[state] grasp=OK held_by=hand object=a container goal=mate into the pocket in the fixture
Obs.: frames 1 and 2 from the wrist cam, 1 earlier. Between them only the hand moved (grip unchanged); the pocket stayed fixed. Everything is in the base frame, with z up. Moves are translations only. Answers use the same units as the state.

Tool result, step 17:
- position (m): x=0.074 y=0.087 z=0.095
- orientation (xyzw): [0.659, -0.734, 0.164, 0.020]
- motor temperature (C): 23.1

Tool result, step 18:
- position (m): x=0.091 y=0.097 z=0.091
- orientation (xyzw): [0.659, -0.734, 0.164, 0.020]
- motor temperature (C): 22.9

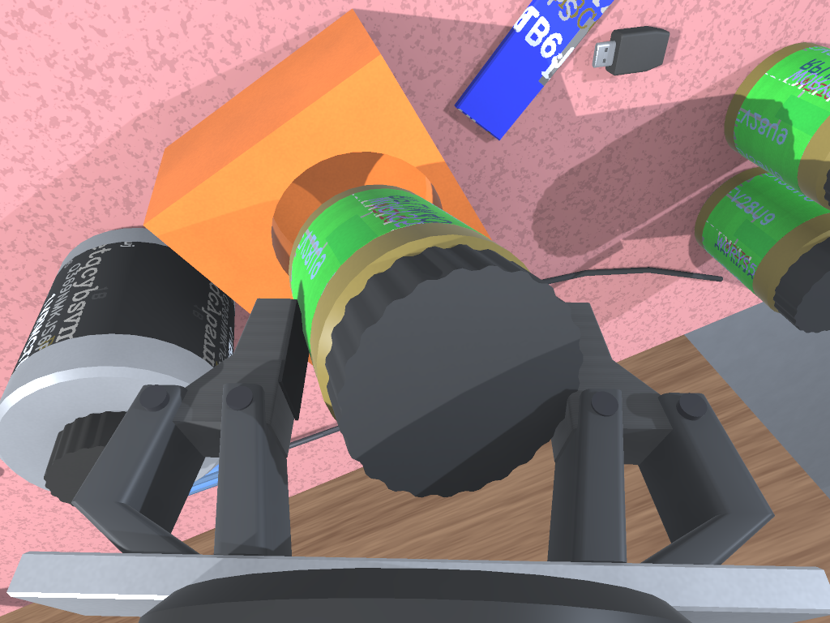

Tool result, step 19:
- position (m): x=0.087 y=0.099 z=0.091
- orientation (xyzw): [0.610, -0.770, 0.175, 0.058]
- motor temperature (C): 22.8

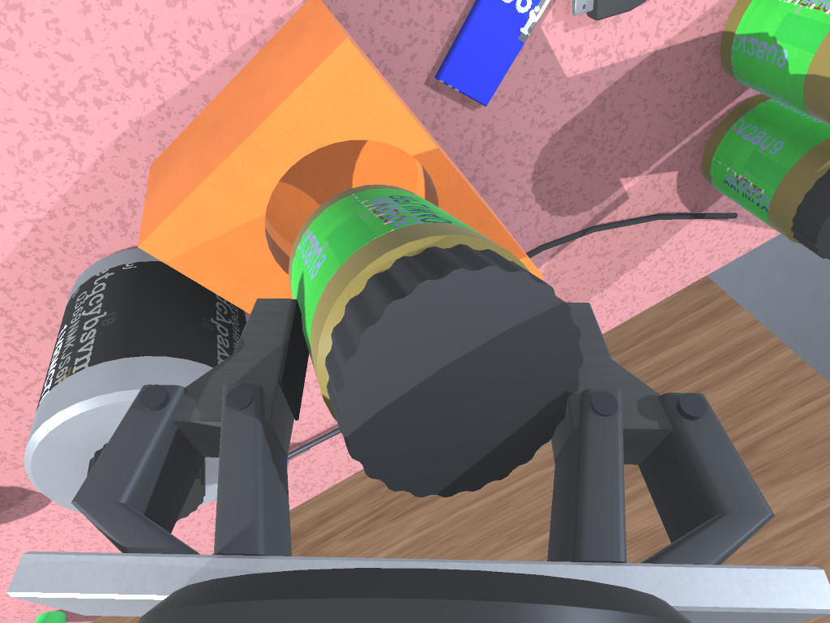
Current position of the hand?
x=0.087 y=0.099 z=0.091
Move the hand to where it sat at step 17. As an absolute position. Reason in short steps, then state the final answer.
Now at x=0.087 y=0.099 z=0.091
Move by x=-0.013 y=-0.012 z=0.004
x: 0.087 - 0.013 = 0.074
y: 0.099 - 0.012 = 0.087
z: 0.091 + 0.004 = 0.095
=> x=0.074 y=0.087 z=0.095
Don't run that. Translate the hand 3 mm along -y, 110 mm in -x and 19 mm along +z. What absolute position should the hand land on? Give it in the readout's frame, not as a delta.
x=-0.023 y=0.096 z=0.110
